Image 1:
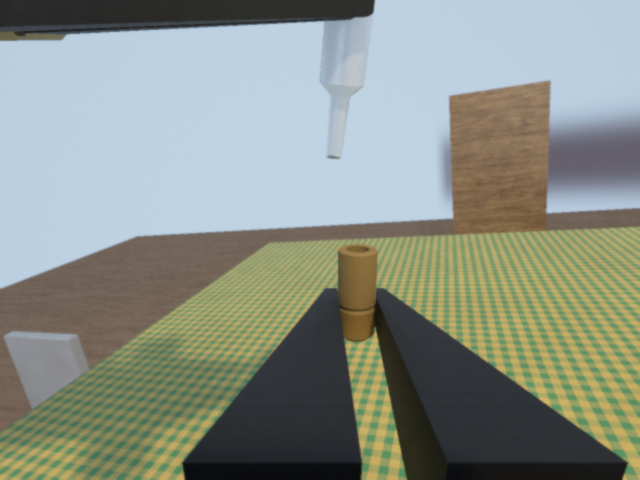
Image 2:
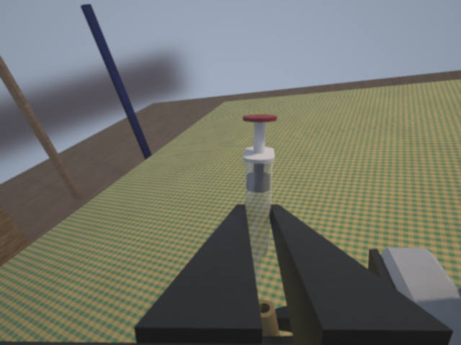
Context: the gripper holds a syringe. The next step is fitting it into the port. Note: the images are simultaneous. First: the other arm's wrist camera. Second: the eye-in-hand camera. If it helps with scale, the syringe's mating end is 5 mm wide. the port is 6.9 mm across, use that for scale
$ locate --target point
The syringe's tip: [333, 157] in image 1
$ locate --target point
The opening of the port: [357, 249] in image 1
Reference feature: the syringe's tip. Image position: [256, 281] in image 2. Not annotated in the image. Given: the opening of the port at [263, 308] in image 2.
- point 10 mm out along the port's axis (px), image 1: [358, 216]
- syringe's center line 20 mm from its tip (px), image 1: [342, 79]
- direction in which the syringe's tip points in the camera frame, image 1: [-0.09, 0.89, 0.44]
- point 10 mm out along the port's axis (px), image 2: [261, 294]
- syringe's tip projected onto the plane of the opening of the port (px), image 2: [264, 319]
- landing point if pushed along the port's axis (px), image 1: [332, 250]

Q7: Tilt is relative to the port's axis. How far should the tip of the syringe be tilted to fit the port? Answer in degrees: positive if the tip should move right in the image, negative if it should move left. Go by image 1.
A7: +6°

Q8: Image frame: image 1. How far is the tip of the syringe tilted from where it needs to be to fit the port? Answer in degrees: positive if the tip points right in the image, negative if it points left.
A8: -6°

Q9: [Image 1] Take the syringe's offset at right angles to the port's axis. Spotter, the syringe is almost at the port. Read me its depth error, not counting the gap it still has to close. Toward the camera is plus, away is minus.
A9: +1 mm

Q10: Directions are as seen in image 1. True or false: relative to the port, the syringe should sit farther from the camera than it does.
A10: True

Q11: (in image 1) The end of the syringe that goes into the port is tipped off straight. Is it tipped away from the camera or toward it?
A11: away

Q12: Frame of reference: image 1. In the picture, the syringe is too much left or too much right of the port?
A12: Too much left

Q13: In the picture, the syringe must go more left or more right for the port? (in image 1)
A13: More right

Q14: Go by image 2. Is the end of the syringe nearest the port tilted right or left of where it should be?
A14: left

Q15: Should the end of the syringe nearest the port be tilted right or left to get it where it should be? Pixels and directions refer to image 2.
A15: right
